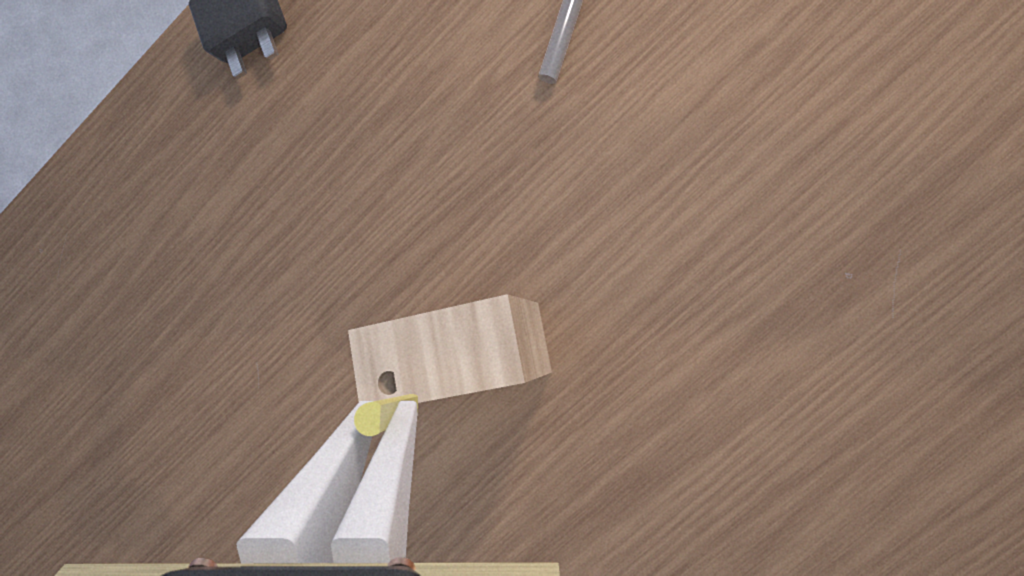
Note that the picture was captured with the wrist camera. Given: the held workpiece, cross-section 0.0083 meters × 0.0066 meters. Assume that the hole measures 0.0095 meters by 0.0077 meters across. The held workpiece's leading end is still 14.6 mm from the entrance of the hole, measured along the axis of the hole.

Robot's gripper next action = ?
Swing the held workpiece's rear end 15.8 degrees to the far side, pivoting on its leading end. Roll it 11.3 degrees counterclockwise, as seen from its rear end. Shift the held workpiece 10 mm toward the top of the picture and 15 mm to the far side. Then guide it straight in.
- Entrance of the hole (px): (388, 382)
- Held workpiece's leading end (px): (411, 405)
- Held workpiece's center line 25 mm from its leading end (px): (397, 410)
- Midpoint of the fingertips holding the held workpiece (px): (389, 407)
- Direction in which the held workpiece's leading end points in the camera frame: [-0.03, 0.17, 0.98]
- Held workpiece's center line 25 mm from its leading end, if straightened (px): (377, 415)
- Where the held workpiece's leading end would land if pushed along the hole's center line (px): (427, 400)
